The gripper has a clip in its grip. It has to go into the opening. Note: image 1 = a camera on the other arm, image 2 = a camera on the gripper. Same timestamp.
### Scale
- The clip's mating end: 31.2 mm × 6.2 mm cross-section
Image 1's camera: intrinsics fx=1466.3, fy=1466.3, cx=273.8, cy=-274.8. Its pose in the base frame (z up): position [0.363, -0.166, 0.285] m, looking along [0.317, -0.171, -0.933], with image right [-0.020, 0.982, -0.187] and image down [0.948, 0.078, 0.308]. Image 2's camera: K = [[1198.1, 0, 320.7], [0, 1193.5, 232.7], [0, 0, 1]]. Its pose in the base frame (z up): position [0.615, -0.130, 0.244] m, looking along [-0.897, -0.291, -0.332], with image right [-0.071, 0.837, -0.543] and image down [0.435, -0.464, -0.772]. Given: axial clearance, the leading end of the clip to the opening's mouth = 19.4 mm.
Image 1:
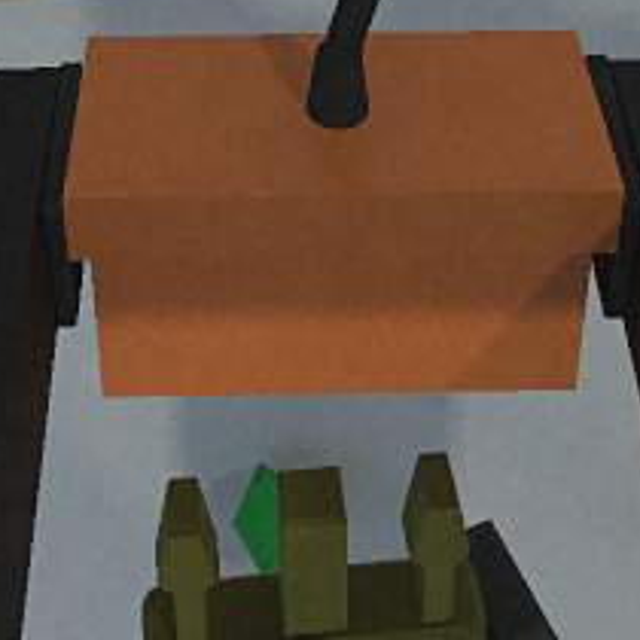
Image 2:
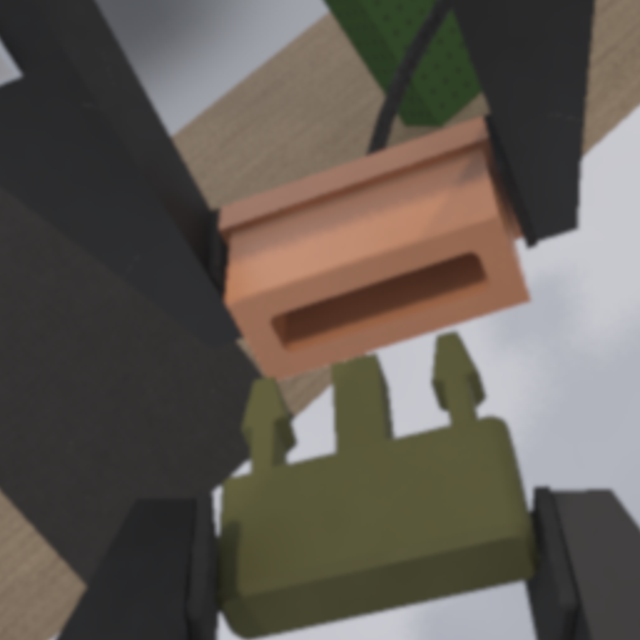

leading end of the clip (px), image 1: (311, 493)
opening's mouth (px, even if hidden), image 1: (334, 318)
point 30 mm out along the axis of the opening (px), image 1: (331, 523)
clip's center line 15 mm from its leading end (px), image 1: (312, 588)
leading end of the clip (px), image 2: (360, 373)
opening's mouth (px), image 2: (378, 303)
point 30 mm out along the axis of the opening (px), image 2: (391, 444)
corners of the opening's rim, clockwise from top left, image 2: (266, 317), (476, 249), (492, 289), (286, 354)
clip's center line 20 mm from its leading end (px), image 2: (368, 481)
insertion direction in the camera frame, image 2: [-0.01, -0.55, 0.84]
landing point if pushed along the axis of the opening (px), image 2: (354, 287)
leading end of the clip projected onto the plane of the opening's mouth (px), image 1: (312, 355)
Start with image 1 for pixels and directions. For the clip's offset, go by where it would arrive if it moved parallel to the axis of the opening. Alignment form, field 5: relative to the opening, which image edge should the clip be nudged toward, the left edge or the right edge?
Right edge
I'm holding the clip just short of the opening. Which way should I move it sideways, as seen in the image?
Right.
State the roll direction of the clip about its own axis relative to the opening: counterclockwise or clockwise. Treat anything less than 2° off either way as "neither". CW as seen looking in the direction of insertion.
clockwise
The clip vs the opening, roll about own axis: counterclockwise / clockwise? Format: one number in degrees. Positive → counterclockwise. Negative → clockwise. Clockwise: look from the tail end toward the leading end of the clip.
-4.8
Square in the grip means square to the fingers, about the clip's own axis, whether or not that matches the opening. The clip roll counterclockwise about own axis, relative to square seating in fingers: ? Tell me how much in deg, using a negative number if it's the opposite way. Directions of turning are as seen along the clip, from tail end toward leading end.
+16.0
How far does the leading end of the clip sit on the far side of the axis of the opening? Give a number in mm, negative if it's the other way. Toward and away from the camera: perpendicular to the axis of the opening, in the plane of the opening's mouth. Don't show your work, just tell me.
-4.2
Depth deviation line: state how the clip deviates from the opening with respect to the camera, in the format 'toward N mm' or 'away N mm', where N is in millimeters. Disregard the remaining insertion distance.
toward 4.2 mm
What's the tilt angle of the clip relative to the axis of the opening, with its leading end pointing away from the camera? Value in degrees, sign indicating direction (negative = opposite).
-0.1
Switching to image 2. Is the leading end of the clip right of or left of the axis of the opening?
left
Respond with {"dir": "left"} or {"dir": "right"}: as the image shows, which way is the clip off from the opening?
{"dir": "left"}
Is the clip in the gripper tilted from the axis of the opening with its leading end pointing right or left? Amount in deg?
0.6° left
